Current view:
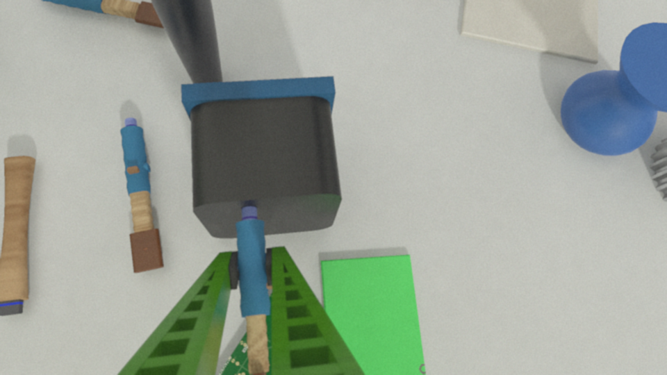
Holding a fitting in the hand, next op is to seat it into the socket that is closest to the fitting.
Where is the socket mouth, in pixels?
(249, 207)
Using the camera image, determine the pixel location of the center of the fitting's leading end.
(249, 208)
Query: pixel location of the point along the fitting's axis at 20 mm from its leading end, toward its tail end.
(253, 271)
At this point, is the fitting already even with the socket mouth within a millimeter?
yes
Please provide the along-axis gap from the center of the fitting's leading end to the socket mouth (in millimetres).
0.1
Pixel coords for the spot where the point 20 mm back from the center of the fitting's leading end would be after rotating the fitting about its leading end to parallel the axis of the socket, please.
(253, 271)
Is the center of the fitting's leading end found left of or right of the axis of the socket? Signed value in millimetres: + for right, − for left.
0.0
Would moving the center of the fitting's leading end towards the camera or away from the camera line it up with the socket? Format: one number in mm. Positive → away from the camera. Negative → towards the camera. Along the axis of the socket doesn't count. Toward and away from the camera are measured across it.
0.0
